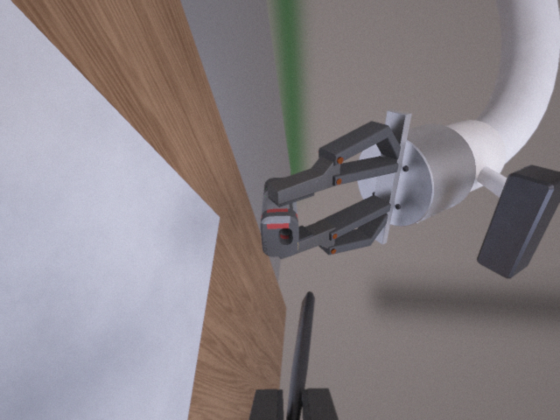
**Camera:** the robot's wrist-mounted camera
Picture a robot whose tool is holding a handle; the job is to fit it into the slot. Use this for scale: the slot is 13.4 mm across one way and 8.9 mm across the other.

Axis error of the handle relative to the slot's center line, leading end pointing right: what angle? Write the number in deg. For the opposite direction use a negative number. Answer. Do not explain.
11
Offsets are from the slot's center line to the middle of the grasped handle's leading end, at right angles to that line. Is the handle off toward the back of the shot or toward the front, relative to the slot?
Toward the back
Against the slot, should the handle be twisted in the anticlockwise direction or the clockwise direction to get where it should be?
anticlockwise
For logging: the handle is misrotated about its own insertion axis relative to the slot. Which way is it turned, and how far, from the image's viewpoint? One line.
clockwise 22 degrees
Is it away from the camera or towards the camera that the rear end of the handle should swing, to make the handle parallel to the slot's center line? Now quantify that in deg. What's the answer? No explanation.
0 deg
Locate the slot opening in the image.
(285,236)
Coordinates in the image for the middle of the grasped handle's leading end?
(309,294)
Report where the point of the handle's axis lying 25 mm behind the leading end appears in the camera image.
(304,333)
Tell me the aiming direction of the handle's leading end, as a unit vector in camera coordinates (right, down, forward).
[0.19, -0.53, 0.83]
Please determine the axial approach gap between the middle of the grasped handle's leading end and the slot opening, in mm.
25.9
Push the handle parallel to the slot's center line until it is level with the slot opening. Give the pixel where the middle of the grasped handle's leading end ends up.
(305,264)
